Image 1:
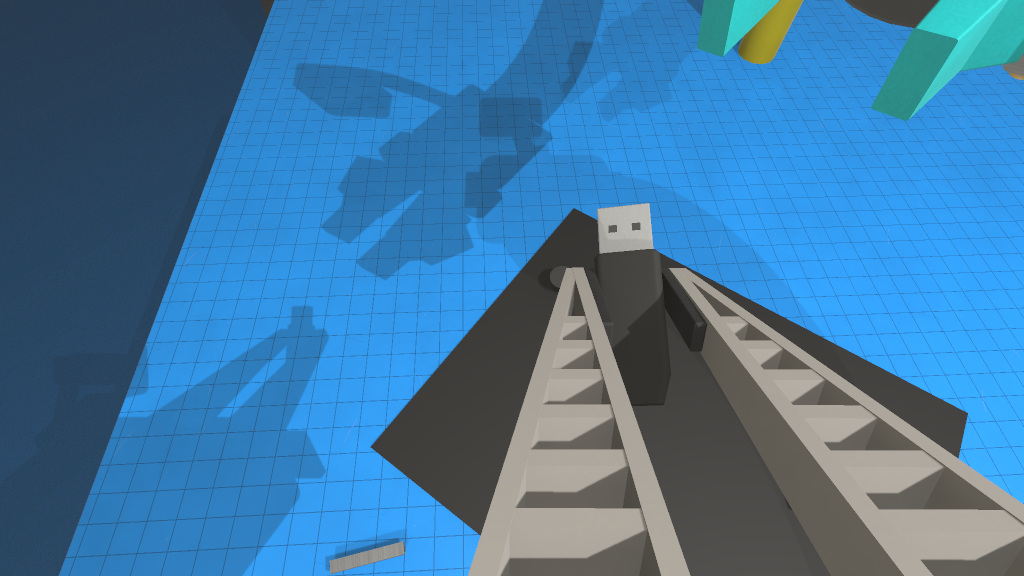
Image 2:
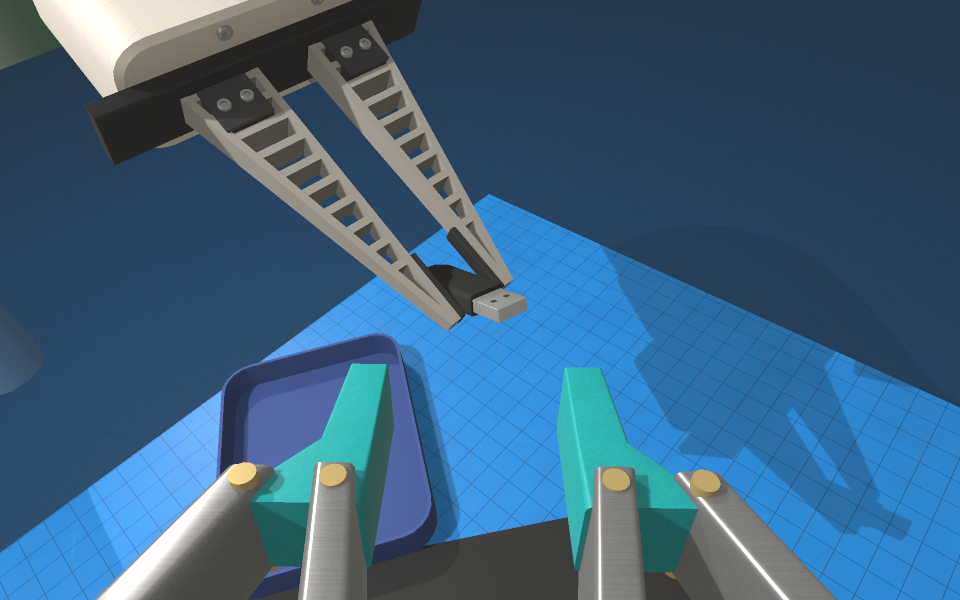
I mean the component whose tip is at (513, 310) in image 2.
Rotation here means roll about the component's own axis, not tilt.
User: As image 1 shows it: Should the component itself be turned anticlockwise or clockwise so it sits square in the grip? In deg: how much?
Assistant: clockwise, 14 degrees
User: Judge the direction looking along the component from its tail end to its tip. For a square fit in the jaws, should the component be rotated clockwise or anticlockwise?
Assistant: clockwise
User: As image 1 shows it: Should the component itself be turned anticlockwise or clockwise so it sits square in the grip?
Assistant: clockwise
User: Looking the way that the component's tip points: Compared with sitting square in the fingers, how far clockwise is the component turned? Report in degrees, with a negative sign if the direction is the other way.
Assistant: -14
